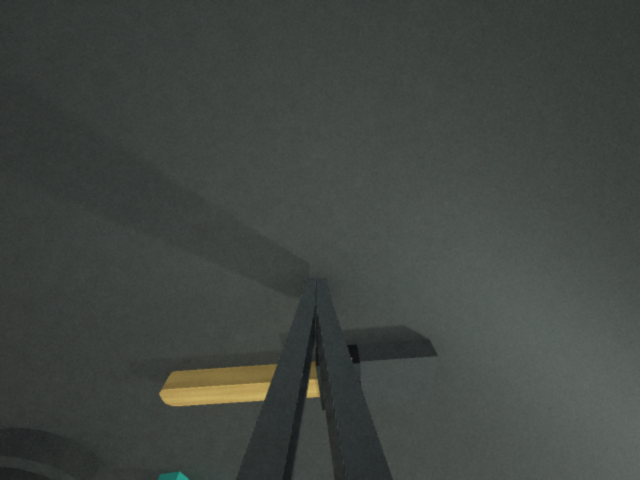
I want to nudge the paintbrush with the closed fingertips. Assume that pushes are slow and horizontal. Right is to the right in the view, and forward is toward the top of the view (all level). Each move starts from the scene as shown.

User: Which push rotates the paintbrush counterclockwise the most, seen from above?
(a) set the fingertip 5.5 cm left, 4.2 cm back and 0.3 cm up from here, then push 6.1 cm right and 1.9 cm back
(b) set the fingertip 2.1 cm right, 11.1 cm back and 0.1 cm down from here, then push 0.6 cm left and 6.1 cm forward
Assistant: (b)
